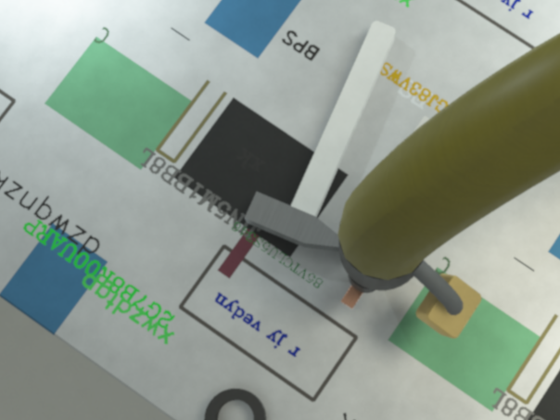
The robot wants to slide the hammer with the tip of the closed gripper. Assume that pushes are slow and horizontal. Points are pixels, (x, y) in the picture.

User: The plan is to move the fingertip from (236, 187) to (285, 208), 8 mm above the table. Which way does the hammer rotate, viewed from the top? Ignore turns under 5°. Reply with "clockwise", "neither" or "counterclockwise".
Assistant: neither
